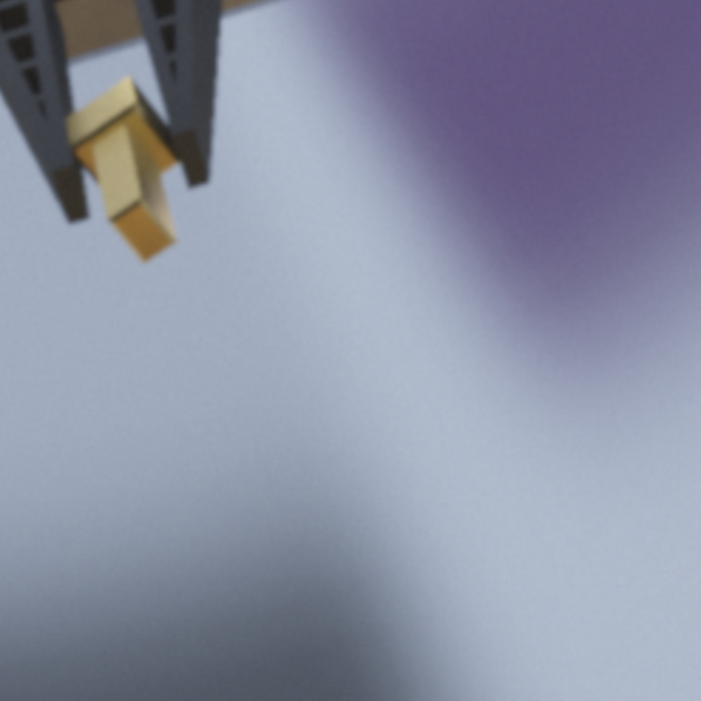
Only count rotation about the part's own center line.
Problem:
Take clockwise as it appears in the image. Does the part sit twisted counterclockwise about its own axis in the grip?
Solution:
yes
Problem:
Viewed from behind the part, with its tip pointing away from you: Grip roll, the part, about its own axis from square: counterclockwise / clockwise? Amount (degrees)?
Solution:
clockwise, 19.1°
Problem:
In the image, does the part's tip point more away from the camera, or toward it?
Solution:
toward
